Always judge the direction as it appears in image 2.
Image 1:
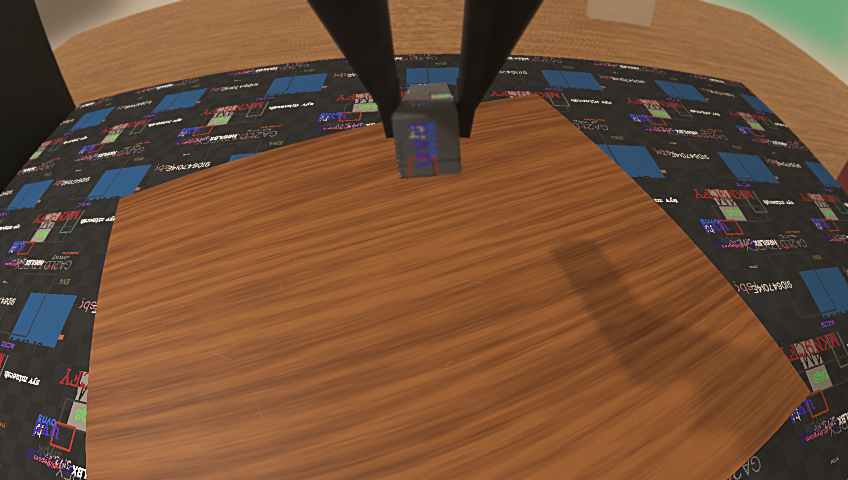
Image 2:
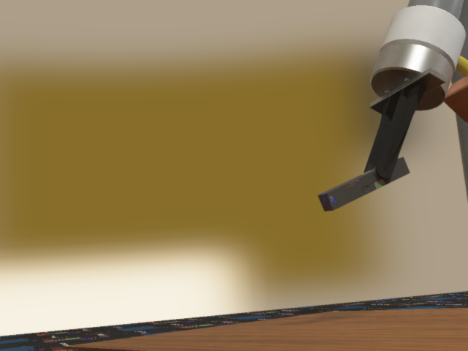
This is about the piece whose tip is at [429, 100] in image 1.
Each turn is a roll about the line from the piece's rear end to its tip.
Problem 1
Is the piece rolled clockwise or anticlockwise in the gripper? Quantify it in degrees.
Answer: Clockwise, 5°
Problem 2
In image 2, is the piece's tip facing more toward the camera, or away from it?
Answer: Toward
